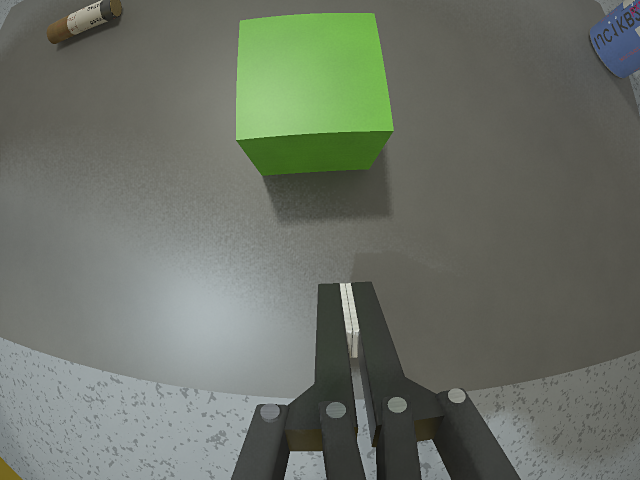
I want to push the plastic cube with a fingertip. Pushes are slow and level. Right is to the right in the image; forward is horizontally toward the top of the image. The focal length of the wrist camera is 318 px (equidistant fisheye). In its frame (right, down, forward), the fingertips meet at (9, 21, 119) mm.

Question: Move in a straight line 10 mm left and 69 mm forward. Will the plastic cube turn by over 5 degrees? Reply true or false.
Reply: false
